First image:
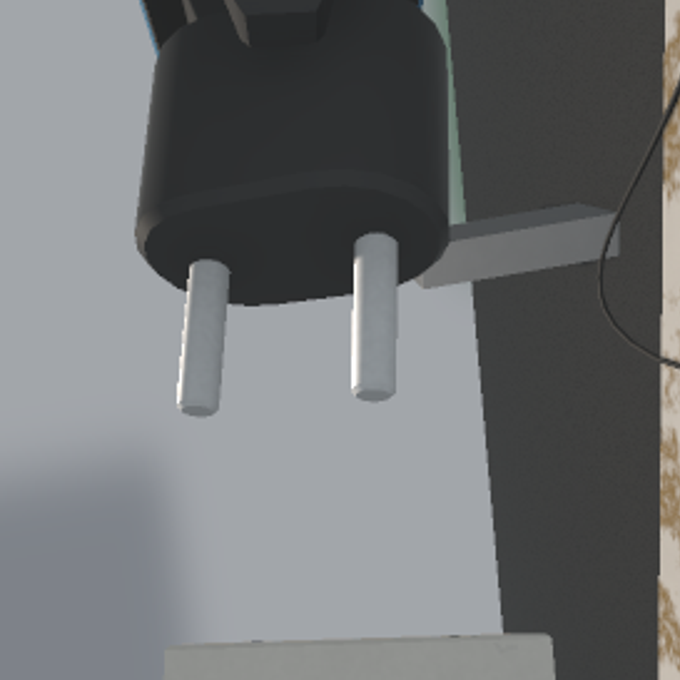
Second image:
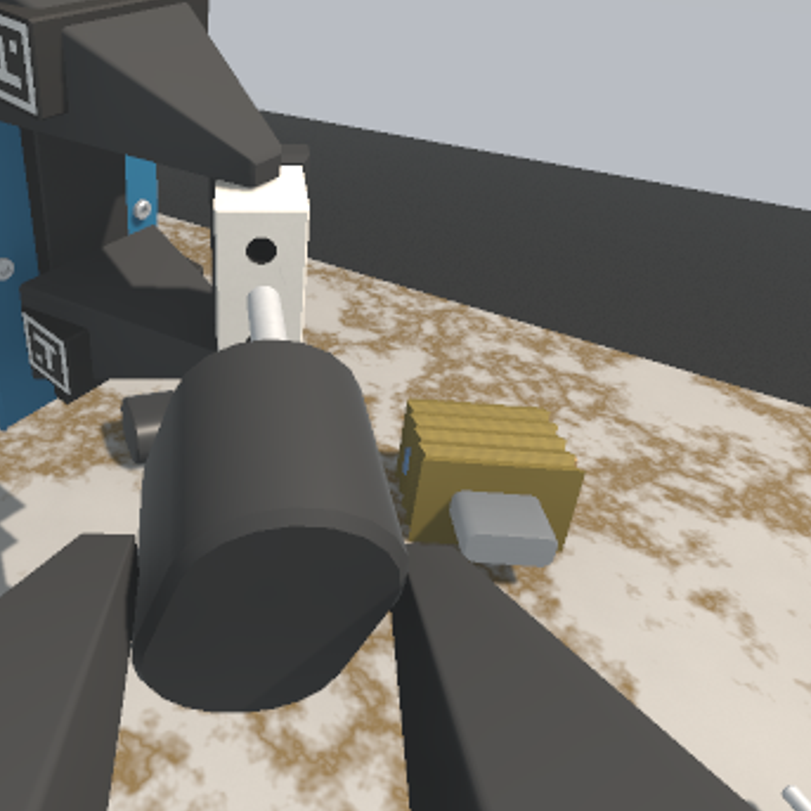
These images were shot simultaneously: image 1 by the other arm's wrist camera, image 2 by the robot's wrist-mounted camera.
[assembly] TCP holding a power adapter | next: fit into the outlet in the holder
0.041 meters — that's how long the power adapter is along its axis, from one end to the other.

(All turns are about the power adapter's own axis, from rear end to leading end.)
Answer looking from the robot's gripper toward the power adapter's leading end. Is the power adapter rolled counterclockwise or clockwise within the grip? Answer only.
clockwise
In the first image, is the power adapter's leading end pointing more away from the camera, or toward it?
toward
